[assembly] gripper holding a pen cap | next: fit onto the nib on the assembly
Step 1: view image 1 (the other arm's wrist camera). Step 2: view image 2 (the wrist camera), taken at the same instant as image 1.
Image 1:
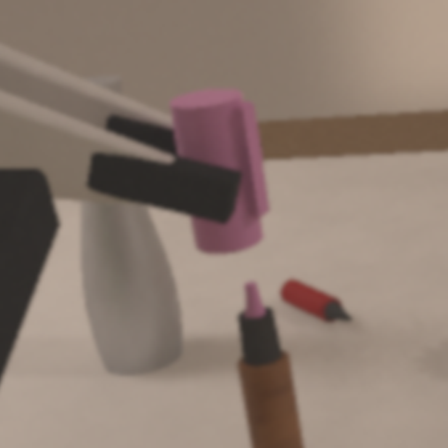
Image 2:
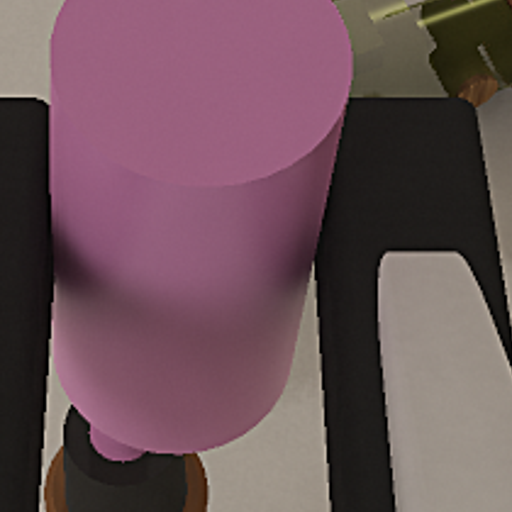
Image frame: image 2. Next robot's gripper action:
Tilt the pen cap's back end 3° to the left, pivoting on its bottom. Shift the pen cap 3.2 mm to the left and 2.1 mm further from the camera. Then guide it straight on.
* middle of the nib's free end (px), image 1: [250, 283]
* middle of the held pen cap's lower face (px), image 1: [229, 241]
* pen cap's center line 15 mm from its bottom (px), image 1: [217, 168]
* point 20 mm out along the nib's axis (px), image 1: [234, 188]
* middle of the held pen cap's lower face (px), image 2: [172, 345]
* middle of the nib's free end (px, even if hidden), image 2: [119, 388]
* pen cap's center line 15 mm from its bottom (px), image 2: [186, 211]
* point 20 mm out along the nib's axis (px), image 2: [109, 232]
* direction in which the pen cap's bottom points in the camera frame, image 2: [-0.05, 0.50, 0.87]
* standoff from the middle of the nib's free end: 10.2 mm
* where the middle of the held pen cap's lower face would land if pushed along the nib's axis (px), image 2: [173, 418]
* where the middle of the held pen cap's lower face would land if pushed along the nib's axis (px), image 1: [238, 290]
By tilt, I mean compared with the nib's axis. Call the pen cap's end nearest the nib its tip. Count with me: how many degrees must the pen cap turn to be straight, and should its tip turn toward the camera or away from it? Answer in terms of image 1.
3 degrees, toward the camera.
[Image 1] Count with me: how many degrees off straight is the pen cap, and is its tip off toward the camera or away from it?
3 degrees, away from the camera.
